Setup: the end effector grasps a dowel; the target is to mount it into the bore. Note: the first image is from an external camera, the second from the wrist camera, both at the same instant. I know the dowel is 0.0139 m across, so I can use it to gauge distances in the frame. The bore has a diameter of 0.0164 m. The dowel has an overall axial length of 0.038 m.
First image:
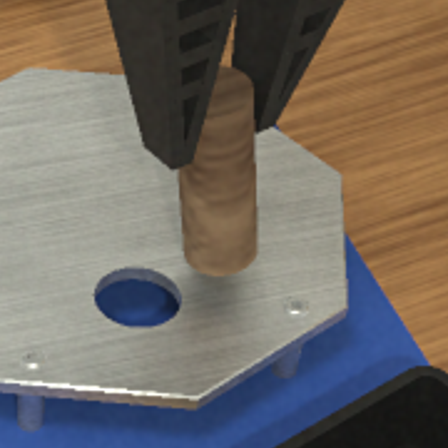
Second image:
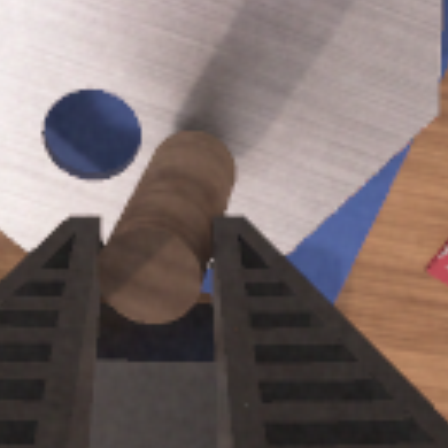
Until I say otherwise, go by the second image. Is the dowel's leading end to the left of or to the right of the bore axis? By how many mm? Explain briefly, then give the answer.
Tip at x=193, y=171, bore at x=91, y=135
Gap along the axis ≈ 5.8 mm
Pushed straight in, it lands at x=193, y=156
Its miss has a component of 103.9 px to the right
Scale that way ≈ 6.11 px/mm
Offset = 103.9 / 6.11 = 17.0 mm
So: 17.0 mm right
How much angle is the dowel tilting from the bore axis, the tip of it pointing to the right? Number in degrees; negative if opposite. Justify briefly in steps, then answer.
Tip at x=193, y=171
30 mm back along its center line: x=159, y=251
If it were straight, that would be at x=190, y=265
The difference has a component of 32.4 px to the left
At about 7.39 px/mm, that's 32.4 / 7.39 = 4.4 mm
Its rear end leans asin(4.4 / 30) = 8° that way, so its tip points to the right
So: +8
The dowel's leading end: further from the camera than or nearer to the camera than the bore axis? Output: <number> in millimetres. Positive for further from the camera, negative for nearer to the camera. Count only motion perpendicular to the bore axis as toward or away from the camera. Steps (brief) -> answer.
The second image: tip at x=193, y=171, bore at x=91, y=135
The first image: tip at x=220, y=249, bore at x=137, y=297
Let g be the gap along the axis, d the offset away from the second image's camera, and s the offset to the right in the second image
s ≈ 17.0 mm
In the second image it looks 1.7 mm out along the axis: 0.41 g + 0.91 d - 0.1 s = 1.7
In the first image it looks 10.4 mm out along the axis: 0.73 g - 0.55 d + 0.4 s = 10.4
Solving: g = 5.8 mm, d = 1.1 mm
So: +1.1
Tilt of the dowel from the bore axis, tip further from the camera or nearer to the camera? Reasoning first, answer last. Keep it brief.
If it were straight, the dowel would be seen about 25° from end-on
It's seen about 23° from end-on
Its rear end leans 25 - 23 = 2° nearer to the camera, so its tip points further from the camera
So: further
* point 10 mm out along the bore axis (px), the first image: x=142, y=257
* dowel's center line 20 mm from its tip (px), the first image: x=216, y=169
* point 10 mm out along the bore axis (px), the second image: x=85, y=161
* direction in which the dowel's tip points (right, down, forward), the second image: [0.17, -0.33, 0.93]
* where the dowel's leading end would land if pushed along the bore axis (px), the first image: x=217, y=272
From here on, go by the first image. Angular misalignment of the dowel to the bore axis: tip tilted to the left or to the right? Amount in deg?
8° right
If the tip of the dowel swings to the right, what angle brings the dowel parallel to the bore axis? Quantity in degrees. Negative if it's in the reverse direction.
-8
